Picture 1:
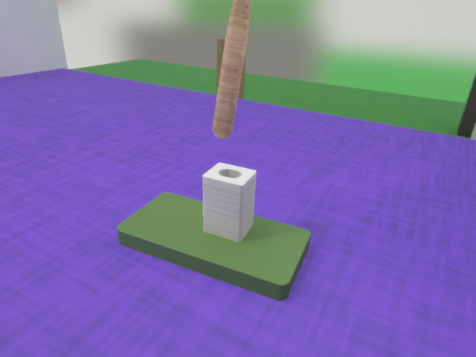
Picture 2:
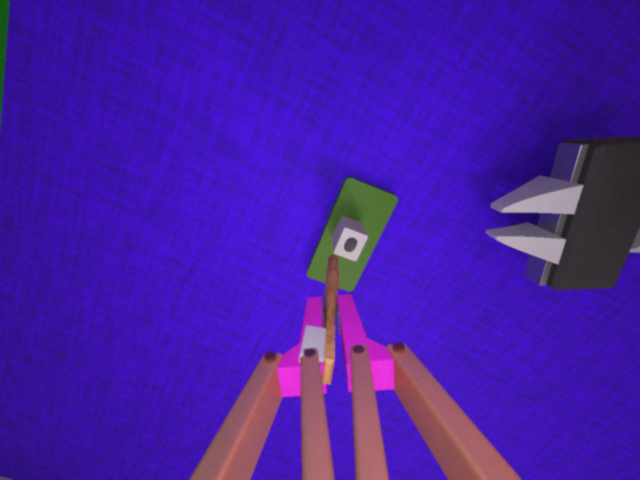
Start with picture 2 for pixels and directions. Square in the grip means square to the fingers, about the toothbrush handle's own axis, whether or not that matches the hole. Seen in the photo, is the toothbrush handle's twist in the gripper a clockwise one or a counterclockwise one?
It's a clockwise twist.
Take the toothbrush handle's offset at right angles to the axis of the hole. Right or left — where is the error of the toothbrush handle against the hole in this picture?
Left
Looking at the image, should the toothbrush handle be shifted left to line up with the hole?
No
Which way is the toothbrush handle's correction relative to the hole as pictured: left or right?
Right
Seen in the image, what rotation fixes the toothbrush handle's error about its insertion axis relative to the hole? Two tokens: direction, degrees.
clockwise 14
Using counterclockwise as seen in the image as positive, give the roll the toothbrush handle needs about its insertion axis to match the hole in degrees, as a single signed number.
-14
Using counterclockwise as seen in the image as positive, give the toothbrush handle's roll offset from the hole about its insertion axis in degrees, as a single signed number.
14
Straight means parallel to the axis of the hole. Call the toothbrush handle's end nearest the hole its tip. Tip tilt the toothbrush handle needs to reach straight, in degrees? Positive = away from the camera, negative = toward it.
-8°
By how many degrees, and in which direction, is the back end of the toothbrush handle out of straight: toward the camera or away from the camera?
8°, toward the camera
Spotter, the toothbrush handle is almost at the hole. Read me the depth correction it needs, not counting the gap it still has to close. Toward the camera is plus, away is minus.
+4 mm
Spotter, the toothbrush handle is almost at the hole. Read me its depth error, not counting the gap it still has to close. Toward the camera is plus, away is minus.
-4 mm
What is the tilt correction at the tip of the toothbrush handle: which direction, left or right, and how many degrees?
Left, 2°
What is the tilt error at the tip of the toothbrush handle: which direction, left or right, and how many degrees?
Right, 2°
